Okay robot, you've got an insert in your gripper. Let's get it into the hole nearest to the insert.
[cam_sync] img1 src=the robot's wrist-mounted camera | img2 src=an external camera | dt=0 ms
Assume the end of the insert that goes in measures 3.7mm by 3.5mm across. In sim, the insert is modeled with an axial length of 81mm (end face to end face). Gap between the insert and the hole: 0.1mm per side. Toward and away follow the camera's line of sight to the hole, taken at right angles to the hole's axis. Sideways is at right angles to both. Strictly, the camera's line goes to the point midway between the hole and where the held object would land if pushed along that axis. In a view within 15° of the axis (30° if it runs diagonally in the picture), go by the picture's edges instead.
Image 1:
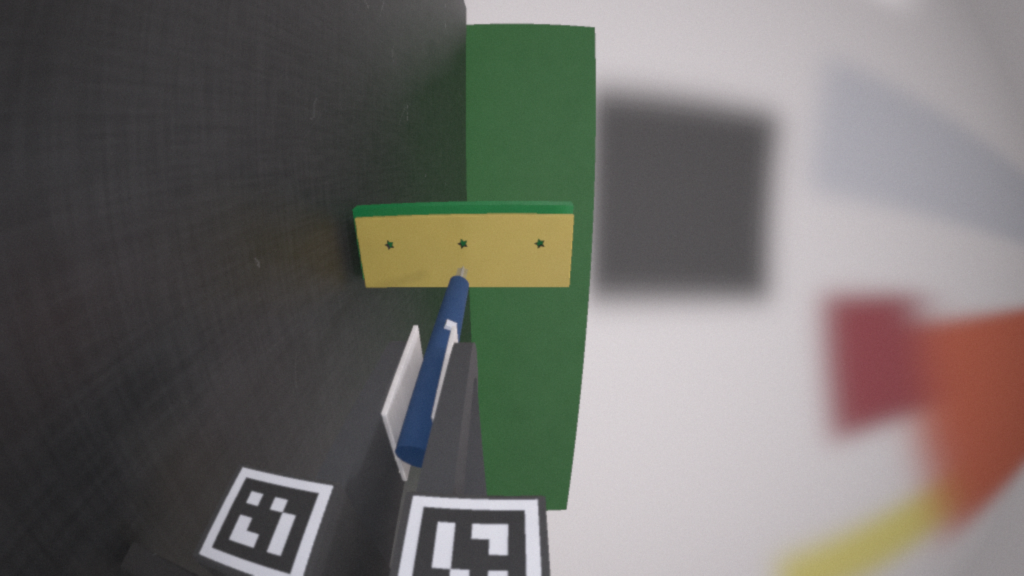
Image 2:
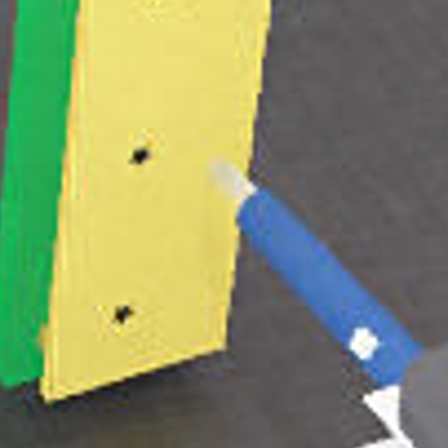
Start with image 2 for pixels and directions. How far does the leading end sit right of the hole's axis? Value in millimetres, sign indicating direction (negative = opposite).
6.2

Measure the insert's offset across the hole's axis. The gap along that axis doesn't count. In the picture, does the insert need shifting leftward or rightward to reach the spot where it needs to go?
It needs shifting leftward.

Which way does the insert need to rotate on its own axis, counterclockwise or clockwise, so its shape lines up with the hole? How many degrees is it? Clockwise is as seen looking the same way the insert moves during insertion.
Counterclockwise, 26.8 deg

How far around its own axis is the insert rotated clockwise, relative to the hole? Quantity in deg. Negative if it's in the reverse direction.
26.8
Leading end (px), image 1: (462, 270)
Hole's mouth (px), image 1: (462, 243)
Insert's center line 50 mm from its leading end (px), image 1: (440, 356)
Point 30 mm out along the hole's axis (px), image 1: (451, 280)
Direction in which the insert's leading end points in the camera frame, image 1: [0.00, -0.46, 0.89]
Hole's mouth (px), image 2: (141, 155)
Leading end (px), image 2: (214, 166)
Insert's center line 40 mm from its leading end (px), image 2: (379, 344)
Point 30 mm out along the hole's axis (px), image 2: (259, 286)
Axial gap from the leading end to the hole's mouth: 6.4 mm
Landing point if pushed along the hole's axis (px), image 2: (189, 139)
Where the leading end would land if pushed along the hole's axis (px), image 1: (464, 262)

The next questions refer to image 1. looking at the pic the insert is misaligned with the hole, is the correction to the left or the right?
to the left

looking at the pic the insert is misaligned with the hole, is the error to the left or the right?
to the right

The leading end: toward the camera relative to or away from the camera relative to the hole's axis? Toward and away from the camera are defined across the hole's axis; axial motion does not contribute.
Away
